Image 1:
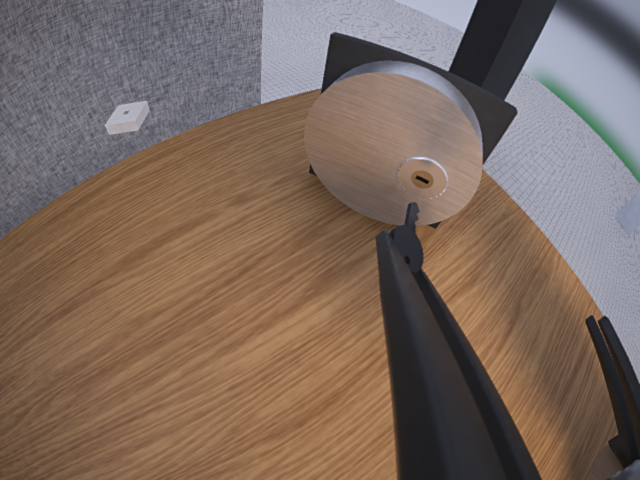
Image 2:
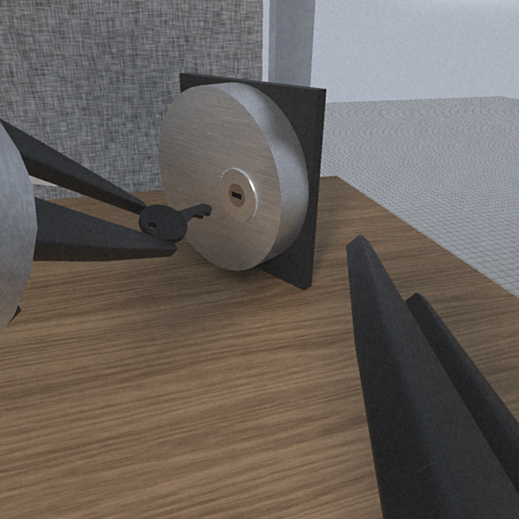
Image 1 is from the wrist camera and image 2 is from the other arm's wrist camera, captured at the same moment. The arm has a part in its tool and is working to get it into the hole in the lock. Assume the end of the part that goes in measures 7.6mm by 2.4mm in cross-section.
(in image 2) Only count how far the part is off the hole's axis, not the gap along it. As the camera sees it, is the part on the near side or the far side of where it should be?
the far side
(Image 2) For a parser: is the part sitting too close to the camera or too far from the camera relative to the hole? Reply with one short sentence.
It is too far from the camera.
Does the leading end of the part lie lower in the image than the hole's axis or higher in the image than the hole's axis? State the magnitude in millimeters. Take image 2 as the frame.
lower, 2.2 mm
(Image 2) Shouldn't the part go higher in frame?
Yes
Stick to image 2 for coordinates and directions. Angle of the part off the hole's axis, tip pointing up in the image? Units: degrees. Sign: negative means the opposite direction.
0
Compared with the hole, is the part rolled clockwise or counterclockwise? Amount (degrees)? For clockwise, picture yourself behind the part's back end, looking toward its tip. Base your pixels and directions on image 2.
clockwise, 29°
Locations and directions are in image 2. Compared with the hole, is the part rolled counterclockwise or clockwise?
clockwise
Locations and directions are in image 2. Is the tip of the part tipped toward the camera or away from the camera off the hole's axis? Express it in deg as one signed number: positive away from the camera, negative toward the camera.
5
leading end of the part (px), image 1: [414, 204]
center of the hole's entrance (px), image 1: [422, 179]
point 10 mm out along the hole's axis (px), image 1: [419, 190]
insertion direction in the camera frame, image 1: [0.40, -0.76, 0.51]
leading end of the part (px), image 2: [210, 208]
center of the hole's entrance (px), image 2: [236, 195]
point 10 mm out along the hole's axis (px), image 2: [223, 199]
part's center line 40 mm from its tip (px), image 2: [149, 228]
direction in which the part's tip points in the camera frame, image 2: [0.64, -0.32, 0.70]
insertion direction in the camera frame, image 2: [0.70, -0.33, 0.64]
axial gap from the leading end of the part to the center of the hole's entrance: 19.1 mm
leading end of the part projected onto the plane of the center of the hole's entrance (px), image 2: [236, 199]
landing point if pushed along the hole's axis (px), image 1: [420, 182]
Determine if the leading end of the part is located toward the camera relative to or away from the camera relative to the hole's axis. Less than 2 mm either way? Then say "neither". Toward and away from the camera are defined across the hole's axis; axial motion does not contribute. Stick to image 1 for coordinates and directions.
away
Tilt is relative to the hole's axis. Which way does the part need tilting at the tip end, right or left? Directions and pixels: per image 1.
Right
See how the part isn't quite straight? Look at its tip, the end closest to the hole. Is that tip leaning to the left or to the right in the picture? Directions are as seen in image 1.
Left
